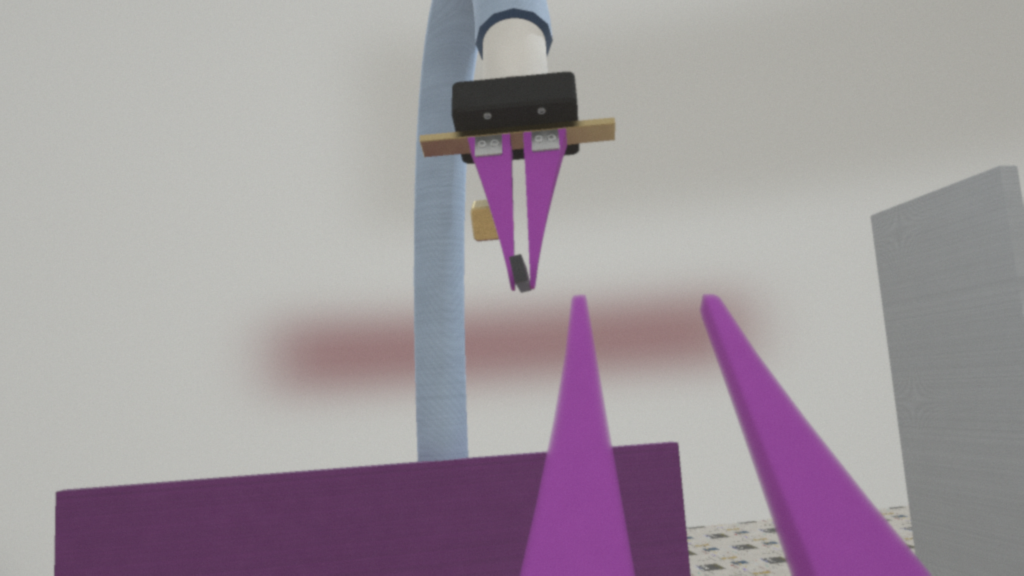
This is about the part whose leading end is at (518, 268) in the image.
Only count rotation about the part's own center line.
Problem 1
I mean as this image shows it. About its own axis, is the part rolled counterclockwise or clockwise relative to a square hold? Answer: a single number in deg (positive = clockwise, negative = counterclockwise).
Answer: -9
